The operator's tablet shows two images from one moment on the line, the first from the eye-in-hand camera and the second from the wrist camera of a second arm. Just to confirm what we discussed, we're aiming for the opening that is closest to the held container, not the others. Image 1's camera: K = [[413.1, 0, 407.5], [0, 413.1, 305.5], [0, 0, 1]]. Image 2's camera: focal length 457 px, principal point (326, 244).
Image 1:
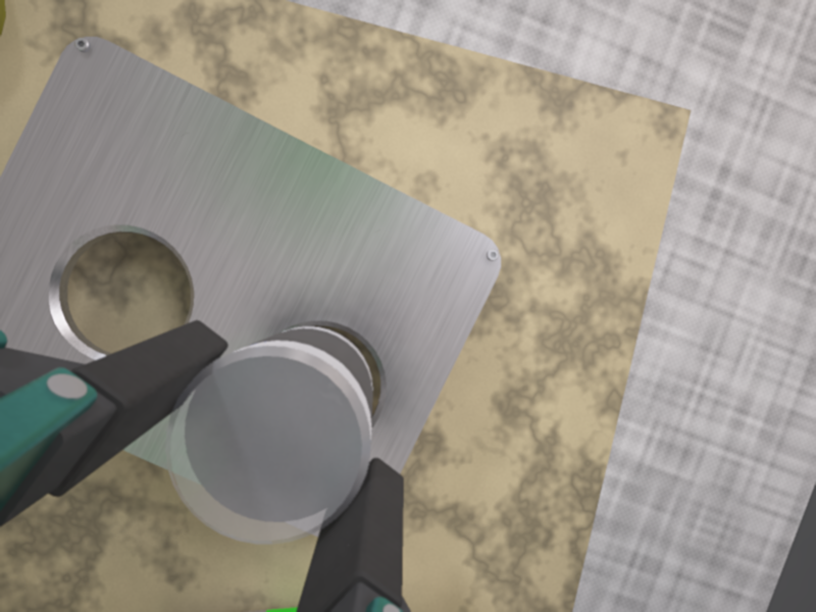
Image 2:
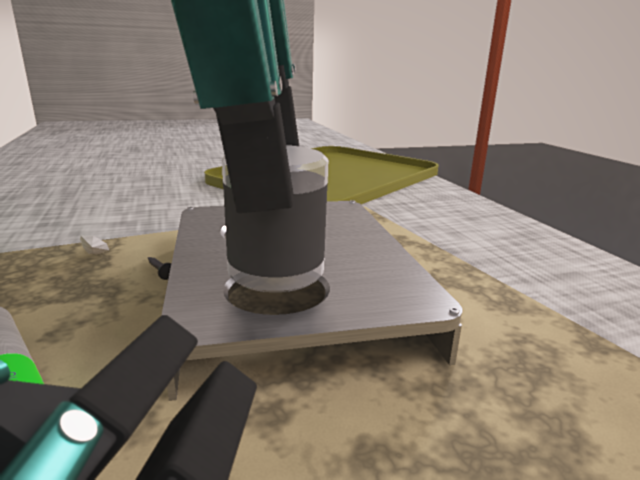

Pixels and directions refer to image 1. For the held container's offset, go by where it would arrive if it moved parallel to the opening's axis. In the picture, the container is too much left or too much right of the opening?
Too much left
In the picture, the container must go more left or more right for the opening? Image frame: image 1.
More right
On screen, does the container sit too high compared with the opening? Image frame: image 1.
Yes
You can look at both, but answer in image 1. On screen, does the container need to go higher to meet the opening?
No
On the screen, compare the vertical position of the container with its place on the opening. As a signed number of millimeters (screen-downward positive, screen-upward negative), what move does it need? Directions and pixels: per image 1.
+1.1 mm
